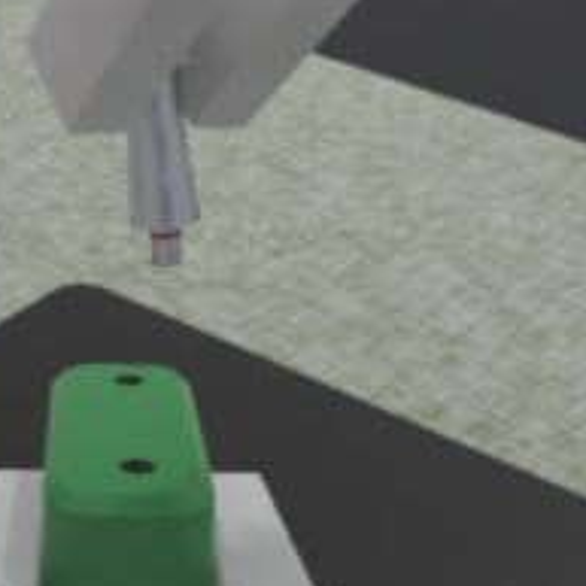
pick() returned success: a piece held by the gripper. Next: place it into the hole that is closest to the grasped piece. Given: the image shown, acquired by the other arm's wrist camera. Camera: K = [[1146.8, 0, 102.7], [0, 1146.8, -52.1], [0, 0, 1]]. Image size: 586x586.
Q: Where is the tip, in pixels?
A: (168, 262)

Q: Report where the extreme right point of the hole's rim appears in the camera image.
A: (156, 467)

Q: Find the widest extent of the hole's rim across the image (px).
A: 37 px

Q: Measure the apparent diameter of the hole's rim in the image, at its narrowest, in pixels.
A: 16 px

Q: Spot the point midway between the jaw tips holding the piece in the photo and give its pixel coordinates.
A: (138, 84)

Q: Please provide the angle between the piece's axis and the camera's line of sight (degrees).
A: 74°

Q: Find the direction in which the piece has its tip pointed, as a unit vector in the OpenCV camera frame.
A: [0.10, 1.00, 0.01]

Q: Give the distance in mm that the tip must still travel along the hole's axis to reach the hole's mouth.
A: 24.5 mm

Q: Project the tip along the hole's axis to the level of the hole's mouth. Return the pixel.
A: (165, 471)

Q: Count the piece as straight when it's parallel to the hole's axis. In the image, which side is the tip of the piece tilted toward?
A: Right

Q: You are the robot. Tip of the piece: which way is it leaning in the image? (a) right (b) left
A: a

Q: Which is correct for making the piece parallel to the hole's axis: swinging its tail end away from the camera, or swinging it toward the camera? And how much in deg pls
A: Away, 3°

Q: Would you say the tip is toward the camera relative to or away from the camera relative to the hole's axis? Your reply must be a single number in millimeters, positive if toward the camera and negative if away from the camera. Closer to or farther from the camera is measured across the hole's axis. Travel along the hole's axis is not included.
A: 1.0
